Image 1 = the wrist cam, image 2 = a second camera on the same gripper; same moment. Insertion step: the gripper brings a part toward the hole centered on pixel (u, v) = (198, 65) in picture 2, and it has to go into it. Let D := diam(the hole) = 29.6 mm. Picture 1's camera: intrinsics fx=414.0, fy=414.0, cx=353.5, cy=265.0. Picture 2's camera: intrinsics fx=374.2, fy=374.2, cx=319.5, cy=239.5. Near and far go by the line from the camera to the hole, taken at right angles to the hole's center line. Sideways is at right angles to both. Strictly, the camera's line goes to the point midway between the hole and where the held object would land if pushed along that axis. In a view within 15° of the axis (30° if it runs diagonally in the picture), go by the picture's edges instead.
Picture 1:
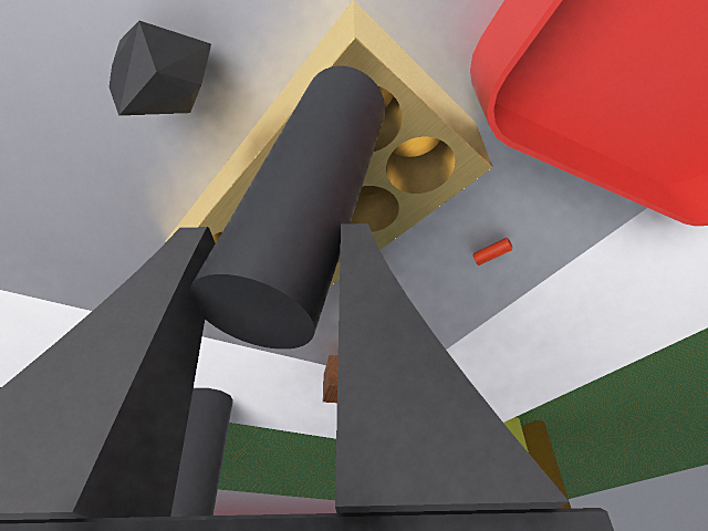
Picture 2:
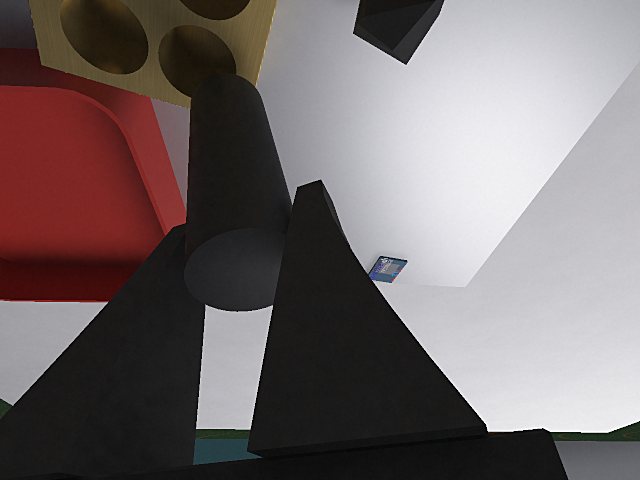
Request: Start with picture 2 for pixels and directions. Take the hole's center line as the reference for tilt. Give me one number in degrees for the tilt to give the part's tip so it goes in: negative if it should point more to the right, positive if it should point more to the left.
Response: -8°
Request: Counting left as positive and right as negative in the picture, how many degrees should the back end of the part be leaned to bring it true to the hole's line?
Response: 8°
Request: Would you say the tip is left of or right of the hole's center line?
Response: Right
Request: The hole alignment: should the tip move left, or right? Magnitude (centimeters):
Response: 1.5 cm left
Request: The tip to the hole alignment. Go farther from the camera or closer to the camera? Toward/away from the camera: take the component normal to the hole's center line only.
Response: Closer
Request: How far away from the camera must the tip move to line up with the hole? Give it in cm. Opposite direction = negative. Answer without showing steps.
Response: -0.4
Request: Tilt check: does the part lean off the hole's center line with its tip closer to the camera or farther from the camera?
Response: Farther
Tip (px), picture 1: [345, 106]
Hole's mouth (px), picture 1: [364, 120]
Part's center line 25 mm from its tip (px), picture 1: [326, 149]
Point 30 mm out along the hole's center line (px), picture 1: [367, 167]
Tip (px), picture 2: [228, 109]
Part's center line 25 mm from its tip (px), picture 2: [232, 141]
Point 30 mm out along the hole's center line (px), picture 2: [181, 106]
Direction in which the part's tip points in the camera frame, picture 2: [-0.23, -0.68, 0.70]
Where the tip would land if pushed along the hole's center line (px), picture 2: [233, 90]
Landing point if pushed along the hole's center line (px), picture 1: [345, 86]
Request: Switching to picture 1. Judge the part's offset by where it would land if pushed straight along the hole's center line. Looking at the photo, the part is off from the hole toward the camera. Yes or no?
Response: Yes
